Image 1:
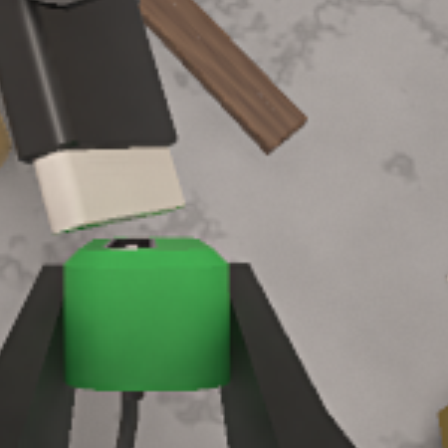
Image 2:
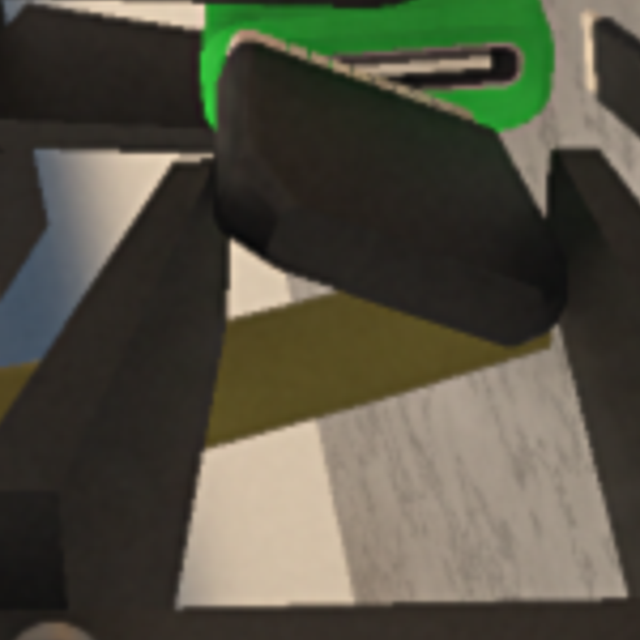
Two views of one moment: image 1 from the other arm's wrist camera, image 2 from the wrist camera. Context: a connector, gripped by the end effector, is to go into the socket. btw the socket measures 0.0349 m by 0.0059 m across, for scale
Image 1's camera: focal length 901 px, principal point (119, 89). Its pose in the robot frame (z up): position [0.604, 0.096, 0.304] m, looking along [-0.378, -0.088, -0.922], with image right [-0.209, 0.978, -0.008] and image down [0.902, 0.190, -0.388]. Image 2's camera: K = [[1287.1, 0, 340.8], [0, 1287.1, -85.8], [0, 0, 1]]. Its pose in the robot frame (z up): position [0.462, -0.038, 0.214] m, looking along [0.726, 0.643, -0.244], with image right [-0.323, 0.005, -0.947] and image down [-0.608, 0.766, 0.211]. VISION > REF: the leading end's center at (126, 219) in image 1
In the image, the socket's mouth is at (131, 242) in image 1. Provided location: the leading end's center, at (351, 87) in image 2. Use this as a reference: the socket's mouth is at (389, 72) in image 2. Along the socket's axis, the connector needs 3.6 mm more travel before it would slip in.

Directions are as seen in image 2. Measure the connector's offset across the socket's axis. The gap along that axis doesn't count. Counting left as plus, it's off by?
5.3 mm

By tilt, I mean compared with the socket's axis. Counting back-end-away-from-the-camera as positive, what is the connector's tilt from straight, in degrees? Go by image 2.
-15 degrees

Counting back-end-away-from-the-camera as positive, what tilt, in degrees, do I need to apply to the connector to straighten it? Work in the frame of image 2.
15 degrees

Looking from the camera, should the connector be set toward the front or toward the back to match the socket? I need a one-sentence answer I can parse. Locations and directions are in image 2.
It should be set toward the back.

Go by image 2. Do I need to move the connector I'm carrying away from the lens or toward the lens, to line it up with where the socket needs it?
I need to move it away from the lens.

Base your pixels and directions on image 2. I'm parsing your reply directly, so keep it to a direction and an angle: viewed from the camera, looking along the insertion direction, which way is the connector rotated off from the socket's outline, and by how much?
clockwise 27°

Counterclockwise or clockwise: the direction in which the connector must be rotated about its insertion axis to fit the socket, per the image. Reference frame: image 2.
counterclockwise

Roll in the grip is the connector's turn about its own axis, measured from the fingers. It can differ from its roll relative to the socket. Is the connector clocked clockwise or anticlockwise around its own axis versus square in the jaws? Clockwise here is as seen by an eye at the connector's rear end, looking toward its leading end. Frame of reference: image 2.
Clockwise

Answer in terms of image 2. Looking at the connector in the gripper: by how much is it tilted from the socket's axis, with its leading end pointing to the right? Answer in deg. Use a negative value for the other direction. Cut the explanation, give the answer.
-4

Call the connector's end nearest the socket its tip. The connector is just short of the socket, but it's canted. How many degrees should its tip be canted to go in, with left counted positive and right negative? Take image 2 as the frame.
-4°
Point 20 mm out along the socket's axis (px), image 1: (129, 110)
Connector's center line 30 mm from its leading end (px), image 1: (72, 27)
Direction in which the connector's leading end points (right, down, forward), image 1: [0.27, 0.94, -0.19]
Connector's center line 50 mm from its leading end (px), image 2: (404, 269)
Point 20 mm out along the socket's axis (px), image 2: (403, 167)
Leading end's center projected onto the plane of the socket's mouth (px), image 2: (350, 72)
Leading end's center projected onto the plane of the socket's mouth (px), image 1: (126, 244)

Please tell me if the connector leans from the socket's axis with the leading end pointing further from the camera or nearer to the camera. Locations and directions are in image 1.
Nearer

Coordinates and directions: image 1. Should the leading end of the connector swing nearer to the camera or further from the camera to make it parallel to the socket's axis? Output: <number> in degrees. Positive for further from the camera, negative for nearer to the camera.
4
